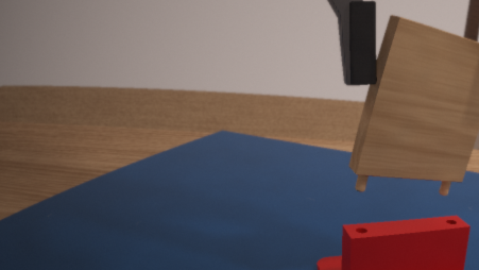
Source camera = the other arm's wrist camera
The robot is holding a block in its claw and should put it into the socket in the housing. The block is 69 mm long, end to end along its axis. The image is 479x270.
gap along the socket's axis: 12.1 mm
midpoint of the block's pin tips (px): [403, 192]
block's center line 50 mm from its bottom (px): [437, 78]

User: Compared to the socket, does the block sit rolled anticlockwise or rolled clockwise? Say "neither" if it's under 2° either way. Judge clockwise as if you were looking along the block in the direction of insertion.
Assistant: anticlockwise

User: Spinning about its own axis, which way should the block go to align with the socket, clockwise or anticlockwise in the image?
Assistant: It should go clockwise.

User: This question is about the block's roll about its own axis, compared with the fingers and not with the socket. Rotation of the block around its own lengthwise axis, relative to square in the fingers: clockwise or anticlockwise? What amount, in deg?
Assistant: anticlockwise, 14°
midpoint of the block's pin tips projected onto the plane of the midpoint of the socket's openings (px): [401, 218]
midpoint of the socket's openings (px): [408, 226]
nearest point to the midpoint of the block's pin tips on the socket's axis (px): [411, 199]

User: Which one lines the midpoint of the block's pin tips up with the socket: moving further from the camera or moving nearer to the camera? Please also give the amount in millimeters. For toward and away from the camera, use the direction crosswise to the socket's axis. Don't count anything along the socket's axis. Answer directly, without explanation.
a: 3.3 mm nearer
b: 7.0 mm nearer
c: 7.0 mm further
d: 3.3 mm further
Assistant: b

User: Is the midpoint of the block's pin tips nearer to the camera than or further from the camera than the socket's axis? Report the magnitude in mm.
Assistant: further, 7.0 mm

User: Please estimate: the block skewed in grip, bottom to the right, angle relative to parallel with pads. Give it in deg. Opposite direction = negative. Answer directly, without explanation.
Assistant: -17

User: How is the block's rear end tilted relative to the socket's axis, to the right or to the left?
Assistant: right

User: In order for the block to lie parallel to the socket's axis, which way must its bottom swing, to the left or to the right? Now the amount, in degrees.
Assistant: right, 9°
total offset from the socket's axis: 7.8 mm
